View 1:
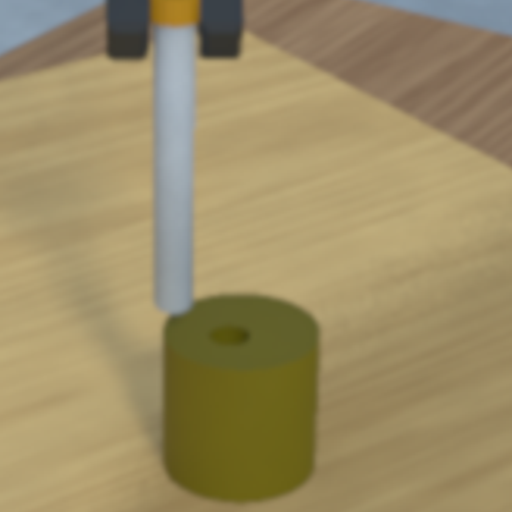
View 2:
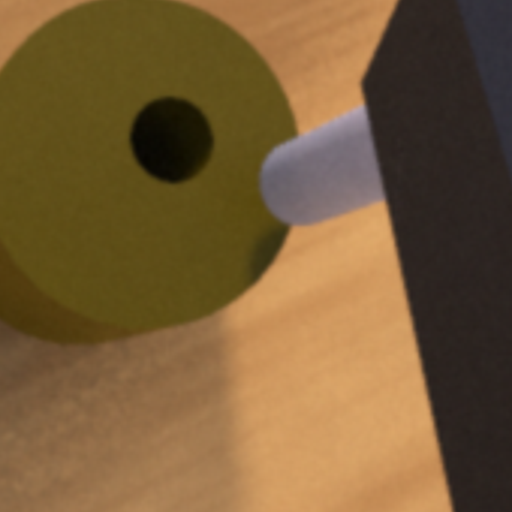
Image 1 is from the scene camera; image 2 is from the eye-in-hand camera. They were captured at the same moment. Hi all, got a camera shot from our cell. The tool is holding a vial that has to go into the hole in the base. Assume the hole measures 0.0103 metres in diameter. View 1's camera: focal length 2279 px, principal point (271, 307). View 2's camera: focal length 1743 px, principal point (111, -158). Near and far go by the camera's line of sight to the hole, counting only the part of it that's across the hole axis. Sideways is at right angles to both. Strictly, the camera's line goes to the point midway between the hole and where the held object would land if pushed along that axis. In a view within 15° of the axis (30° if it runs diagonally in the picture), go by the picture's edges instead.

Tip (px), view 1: (173, 305)
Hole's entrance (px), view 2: (171, 139)
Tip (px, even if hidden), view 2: (297, 184)

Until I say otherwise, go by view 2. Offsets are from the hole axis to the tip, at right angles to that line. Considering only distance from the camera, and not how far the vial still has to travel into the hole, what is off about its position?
It is too far from the camera
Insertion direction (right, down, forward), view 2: [-0.22, 0.32, 0.92]
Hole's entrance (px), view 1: (229, 335)
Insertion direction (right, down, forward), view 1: [-0.02, 0.88, 0.48]
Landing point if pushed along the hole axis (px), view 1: (173, 329)
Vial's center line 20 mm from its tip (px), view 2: (357, 159)
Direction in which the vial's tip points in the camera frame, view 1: [-0.02, 0.88, 0.48]
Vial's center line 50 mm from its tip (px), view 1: (173, 118)
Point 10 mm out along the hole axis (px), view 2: (194, 125)
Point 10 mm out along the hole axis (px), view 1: (230, 300)
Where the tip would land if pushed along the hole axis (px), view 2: (279, 192)
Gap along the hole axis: 7 mm

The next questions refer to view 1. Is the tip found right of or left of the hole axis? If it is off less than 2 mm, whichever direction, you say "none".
Left

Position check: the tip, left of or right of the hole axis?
Left
